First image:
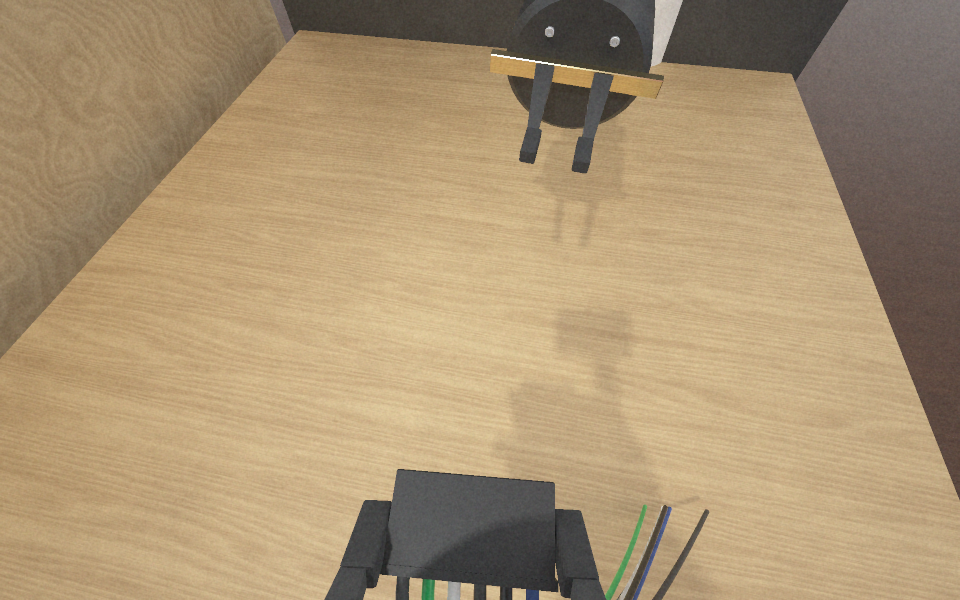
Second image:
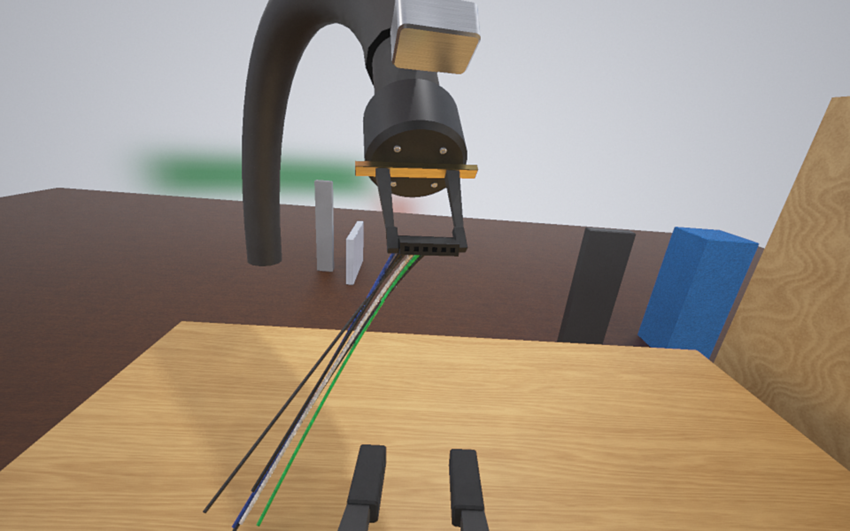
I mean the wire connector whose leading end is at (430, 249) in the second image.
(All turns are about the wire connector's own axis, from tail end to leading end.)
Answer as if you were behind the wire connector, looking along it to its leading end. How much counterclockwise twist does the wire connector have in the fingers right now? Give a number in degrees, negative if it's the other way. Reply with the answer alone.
2
